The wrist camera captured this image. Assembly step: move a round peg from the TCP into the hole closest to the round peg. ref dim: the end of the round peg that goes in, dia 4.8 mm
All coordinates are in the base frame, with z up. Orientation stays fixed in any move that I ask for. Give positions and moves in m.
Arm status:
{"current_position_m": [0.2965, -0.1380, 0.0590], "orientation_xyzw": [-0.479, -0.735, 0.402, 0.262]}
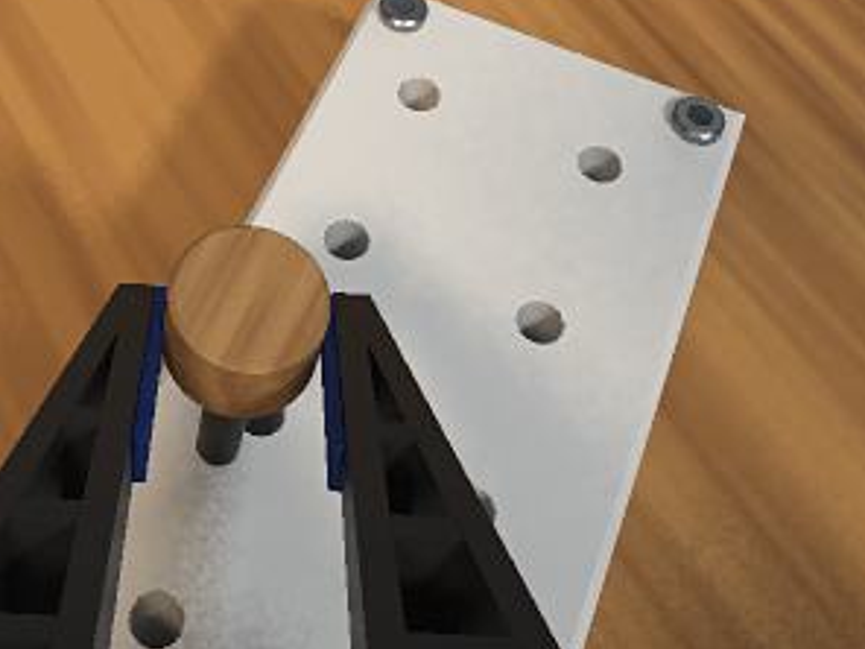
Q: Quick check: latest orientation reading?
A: [-0.479, -0.735, 0.402, 0.262]
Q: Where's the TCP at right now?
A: [0.2965, -0.1380, 0.0590]
